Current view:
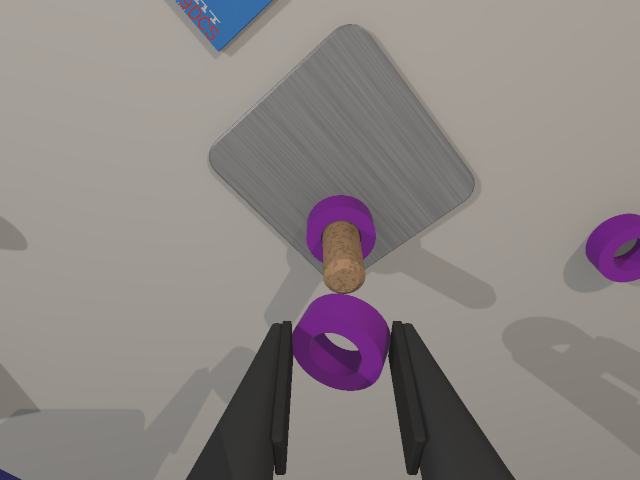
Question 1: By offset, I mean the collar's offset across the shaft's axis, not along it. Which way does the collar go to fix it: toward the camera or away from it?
Toward the camera, 3.4 mm.
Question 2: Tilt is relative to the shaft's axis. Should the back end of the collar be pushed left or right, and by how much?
Right, 20°
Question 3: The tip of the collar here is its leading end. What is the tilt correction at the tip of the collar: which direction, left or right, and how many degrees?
Left, 20°
